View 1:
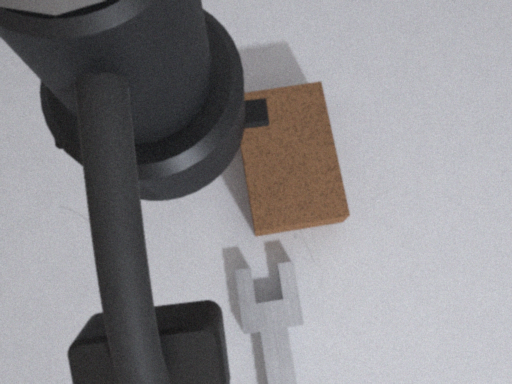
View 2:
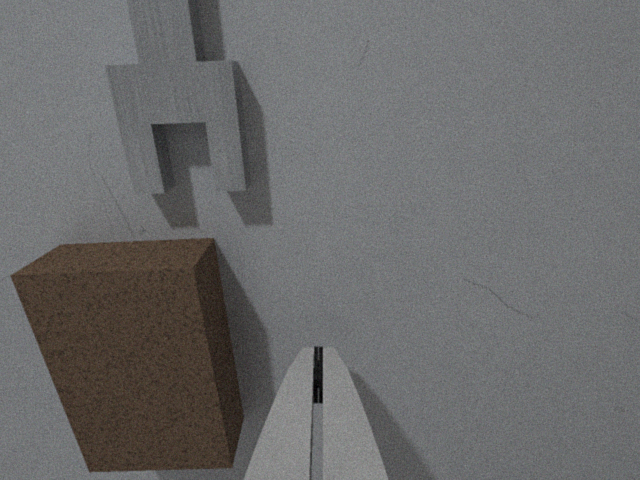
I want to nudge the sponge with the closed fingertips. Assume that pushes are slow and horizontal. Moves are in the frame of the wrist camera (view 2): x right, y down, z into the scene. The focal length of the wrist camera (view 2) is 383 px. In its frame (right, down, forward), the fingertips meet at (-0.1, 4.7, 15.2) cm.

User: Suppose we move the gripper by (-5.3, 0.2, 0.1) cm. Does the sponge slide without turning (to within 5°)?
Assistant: Yes
